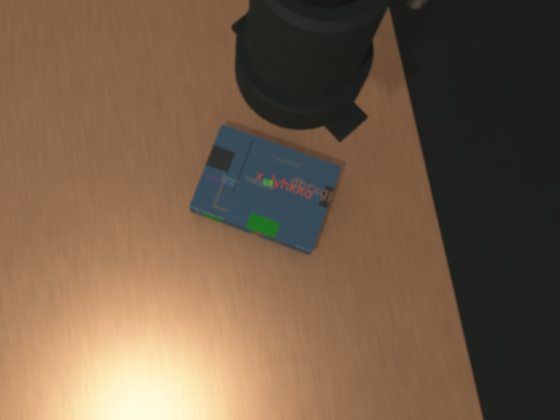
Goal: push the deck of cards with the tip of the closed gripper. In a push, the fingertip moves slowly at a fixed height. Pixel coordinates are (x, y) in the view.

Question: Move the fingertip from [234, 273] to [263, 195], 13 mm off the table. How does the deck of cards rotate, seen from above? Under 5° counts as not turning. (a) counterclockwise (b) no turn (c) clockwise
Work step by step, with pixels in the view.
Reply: In the view, it goes mostly up.
The center of mass is at [265, 189].
The push's line passes through the center of mass.
Pushing up, through the center of mass, slides it with almost no turn.
Answer: b
